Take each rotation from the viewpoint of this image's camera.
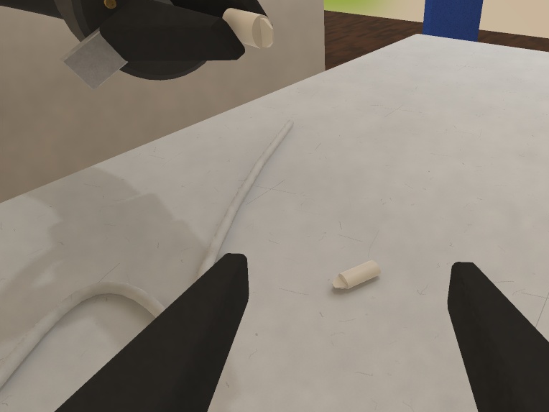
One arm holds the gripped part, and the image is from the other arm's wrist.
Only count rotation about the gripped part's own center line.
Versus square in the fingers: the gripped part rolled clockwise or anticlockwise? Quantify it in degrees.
Clockwise, 30 deg
